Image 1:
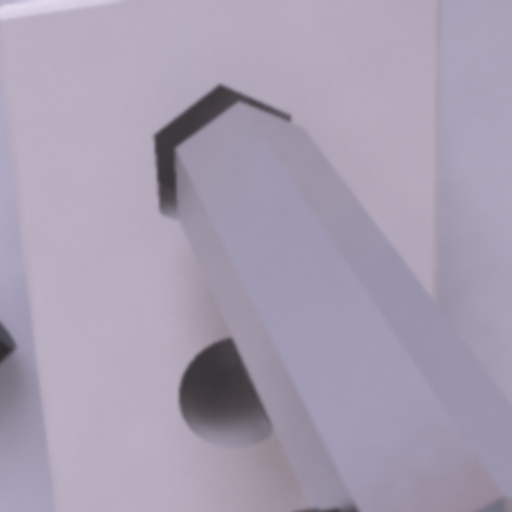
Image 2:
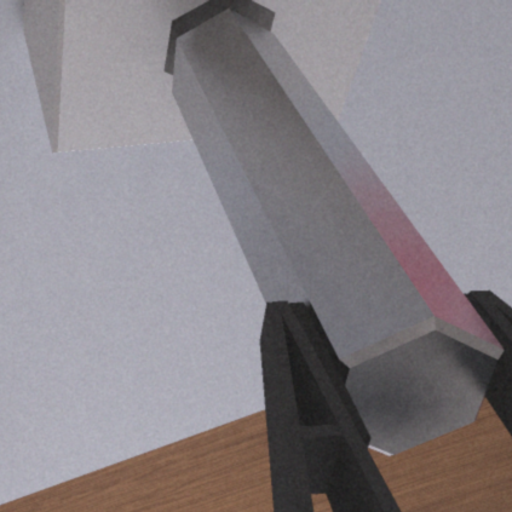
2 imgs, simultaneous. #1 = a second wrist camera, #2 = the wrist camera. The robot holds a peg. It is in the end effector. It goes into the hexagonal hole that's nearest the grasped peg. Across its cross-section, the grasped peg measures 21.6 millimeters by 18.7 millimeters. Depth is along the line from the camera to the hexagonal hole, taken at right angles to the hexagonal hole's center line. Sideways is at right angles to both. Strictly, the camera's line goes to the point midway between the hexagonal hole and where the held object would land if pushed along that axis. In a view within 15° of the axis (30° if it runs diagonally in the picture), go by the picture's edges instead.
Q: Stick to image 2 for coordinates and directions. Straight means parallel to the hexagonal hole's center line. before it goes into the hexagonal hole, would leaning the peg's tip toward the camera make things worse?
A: no
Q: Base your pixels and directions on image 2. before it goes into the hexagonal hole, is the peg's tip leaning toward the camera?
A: no
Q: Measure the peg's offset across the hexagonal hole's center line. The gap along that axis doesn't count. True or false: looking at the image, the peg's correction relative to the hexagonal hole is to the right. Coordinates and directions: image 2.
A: True
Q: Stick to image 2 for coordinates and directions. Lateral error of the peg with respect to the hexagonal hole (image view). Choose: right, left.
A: Left
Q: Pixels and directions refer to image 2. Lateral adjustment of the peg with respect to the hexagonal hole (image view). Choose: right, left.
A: Right
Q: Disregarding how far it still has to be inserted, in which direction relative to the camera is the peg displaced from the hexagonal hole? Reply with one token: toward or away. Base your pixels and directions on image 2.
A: toward
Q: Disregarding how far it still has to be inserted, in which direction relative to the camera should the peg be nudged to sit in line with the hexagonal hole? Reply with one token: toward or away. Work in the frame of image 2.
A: away
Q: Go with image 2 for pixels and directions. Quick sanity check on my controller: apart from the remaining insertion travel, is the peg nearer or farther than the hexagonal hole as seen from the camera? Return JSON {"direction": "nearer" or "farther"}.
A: {"direction": "nearer"}
